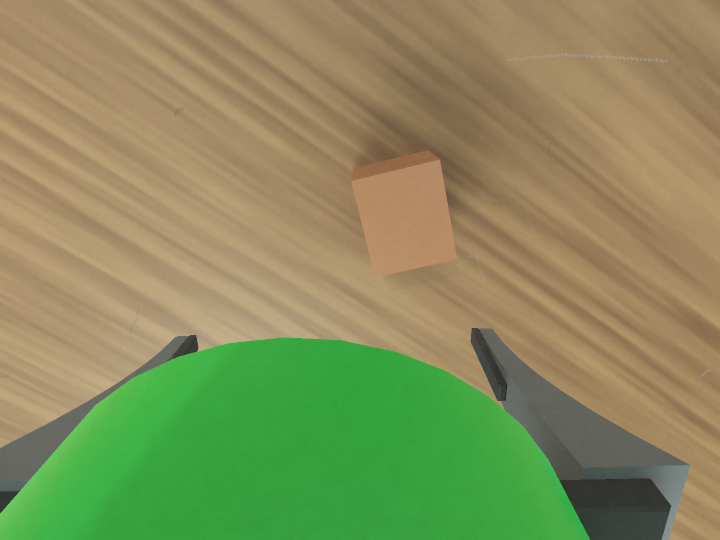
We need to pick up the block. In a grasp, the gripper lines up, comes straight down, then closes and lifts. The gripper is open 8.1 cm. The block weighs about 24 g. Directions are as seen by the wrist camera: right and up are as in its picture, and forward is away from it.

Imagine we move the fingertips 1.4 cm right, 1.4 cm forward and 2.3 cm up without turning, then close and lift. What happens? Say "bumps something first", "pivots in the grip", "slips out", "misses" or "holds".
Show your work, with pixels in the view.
Open fingertips: (256, 266) and (503, 259)
Their height above the table: 3.1 cm
Way in: clear.
Between the pads: nothing. They close 0.3 cm short of it.
Answer: misses

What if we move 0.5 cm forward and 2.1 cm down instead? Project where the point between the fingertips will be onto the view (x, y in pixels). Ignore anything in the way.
(334, 404)

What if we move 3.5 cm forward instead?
(339, 324)
